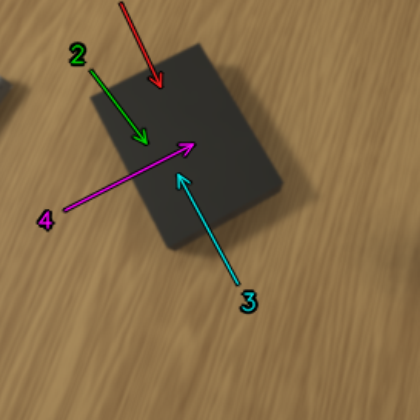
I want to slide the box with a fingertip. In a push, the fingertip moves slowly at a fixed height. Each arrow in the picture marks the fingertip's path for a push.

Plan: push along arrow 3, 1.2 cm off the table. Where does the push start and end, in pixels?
From (237, 284) to (178, 174)

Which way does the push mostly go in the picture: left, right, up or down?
up

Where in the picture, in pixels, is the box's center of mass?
(187, 145)

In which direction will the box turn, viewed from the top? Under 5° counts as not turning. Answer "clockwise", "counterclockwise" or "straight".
clockwise
